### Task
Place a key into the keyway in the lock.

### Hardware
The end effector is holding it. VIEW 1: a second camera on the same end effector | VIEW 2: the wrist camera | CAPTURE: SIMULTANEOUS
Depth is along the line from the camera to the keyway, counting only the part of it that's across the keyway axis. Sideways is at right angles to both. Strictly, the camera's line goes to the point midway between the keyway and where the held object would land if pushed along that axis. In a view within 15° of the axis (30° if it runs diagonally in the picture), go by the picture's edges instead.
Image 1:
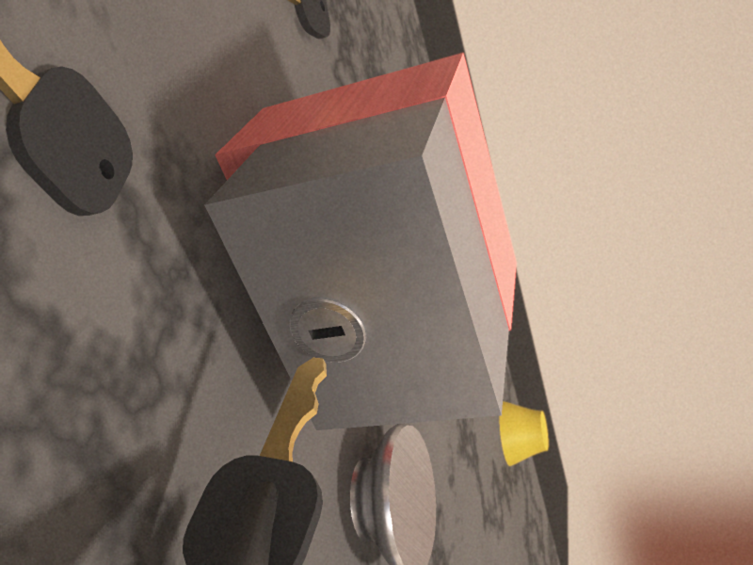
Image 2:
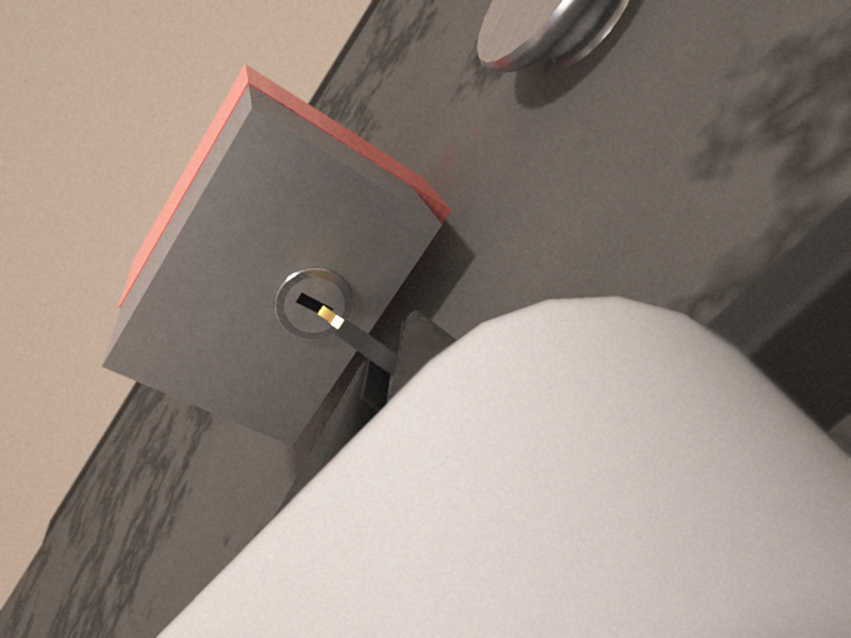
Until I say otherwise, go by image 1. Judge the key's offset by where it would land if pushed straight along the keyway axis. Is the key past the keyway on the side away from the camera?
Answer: Yes
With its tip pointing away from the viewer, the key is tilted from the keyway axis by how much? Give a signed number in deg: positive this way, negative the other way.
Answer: -17
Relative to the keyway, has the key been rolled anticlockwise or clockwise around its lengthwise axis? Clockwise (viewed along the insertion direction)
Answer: clockwise
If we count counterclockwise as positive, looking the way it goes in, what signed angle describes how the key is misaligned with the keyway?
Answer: -7°
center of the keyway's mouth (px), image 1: (326, 332)
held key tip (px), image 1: (319, 360)
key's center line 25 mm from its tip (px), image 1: (277, 463)
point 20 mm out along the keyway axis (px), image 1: (300, 392)
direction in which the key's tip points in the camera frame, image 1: [0.29, -0.75, 0.59]
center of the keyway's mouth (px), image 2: (314, 305)
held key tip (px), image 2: (324, 312)
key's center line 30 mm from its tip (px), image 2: (385, 355)
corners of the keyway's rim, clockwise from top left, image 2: (301, 292), (333, 308), (327, 318), (295, 302)
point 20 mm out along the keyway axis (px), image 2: (324, 344)
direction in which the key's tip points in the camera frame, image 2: [-0.49, -0.28, 0.82]
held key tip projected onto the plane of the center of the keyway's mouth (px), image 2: (320, 298)
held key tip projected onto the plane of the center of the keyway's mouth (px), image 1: (328, 340)
